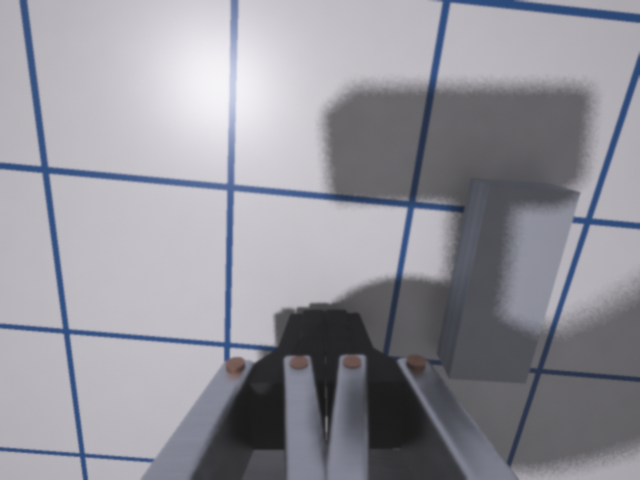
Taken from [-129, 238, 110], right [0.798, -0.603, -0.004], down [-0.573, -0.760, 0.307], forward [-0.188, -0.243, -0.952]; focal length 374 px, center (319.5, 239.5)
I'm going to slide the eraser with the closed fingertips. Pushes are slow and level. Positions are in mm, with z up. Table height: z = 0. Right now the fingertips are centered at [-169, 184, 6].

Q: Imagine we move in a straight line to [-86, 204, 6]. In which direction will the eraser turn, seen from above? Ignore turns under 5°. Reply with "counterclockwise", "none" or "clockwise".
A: clockwise

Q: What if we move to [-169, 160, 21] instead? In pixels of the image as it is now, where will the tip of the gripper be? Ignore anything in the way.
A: [374, 425]

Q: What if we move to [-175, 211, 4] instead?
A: [257, 287]

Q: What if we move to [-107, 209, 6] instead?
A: [451, 159]
